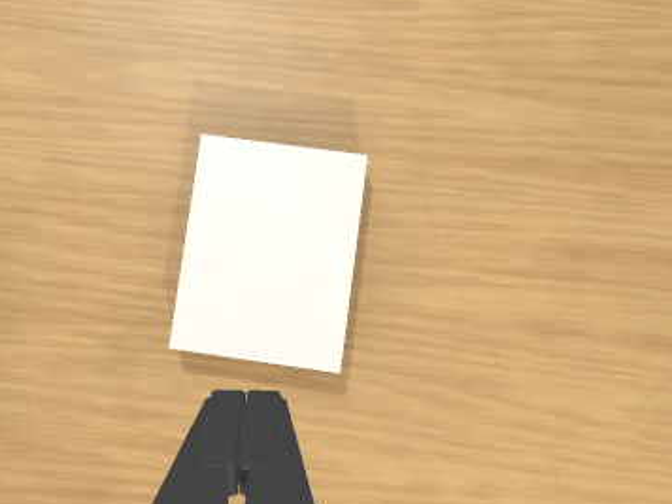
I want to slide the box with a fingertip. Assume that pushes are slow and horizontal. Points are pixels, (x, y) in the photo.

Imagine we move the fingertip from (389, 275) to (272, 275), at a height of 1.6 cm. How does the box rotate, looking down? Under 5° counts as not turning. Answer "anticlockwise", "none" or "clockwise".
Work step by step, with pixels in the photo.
In the photo, it goes mostly left.
The center of mass is at (270, 252).
The push's line passes below the center of mass.
Pushing left, below the center of mass, turns it clockwise.
Answer: clockwise
